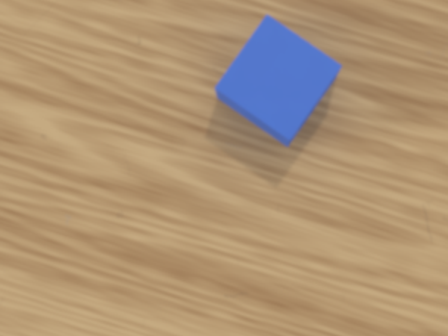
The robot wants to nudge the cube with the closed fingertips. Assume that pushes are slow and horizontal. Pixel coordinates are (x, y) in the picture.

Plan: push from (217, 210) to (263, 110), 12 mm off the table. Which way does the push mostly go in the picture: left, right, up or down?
up

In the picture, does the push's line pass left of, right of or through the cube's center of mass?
Through it

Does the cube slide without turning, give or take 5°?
Yes
